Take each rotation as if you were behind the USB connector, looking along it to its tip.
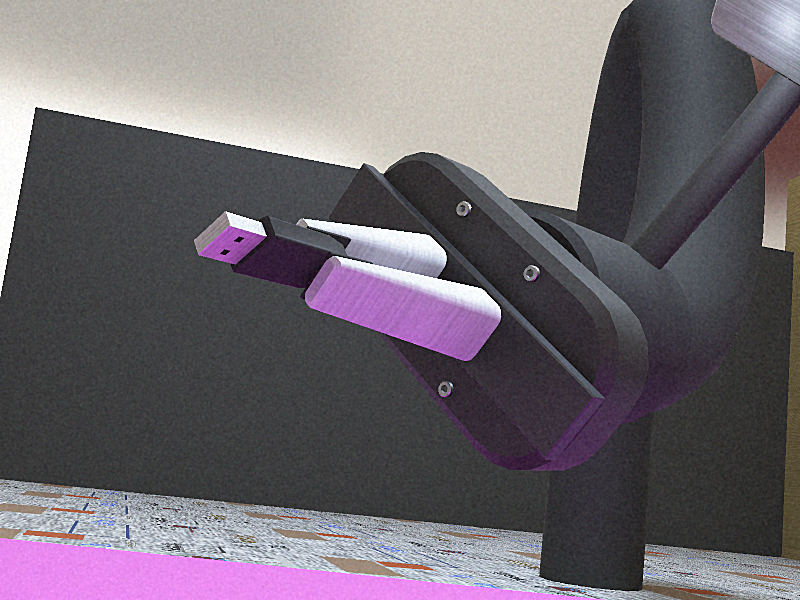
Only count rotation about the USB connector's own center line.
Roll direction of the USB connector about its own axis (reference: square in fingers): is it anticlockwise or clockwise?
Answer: anticlockwise

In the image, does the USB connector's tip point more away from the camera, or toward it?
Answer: toward
